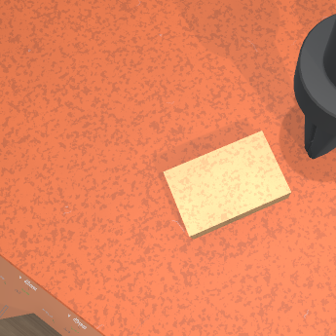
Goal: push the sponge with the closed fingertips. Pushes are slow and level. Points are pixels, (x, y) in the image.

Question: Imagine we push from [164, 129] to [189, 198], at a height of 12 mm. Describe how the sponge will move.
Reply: It slides, and turns counterclockwise by about 30° (seen from above).
